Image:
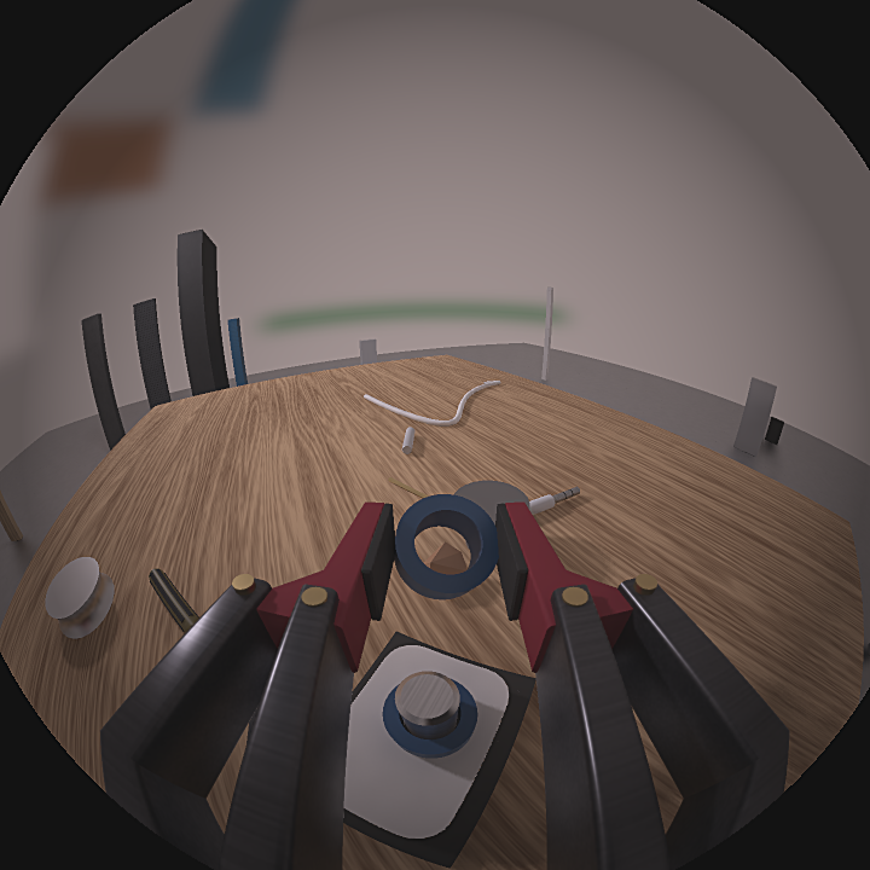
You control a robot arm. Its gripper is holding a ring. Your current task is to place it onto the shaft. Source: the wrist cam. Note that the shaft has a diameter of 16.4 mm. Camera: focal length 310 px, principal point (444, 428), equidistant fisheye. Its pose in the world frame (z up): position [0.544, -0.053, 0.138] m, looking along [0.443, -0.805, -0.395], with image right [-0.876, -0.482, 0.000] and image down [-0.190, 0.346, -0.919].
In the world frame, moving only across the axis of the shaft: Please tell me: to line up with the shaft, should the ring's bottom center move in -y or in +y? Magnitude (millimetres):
+y, 37 mm

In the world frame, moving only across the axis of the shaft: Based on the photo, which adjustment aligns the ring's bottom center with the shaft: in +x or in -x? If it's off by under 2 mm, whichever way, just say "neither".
-x

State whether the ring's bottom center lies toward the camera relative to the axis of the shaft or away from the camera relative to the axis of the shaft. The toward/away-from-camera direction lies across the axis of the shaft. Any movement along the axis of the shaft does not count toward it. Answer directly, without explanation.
away

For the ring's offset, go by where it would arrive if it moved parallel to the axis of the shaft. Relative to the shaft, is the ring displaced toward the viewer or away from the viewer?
Away from the viewer

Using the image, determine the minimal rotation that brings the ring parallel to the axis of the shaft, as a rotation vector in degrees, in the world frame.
[19, 22, 0]

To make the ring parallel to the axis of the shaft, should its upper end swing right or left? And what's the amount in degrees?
left, 9 degrees

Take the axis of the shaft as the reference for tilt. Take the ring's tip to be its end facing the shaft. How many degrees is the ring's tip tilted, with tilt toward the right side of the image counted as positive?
-9°

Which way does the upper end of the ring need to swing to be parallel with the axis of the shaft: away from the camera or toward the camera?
away

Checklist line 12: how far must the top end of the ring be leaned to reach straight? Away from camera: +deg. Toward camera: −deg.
28°

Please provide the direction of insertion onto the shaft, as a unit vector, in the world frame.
[0.00, 0.00, -1.00]

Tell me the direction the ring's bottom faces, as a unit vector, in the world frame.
[0.37, -0.31, -0.87]
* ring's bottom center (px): (440, 554)
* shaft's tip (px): (426, 695)
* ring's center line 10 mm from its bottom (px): (447, 544)
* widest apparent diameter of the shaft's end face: 52 px
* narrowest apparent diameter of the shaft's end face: 44 px
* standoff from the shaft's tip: 14 mm
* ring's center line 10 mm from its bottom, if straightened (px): (440, 530)
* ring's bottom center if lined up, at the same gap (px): (424, 678)
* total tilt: 29 degrees
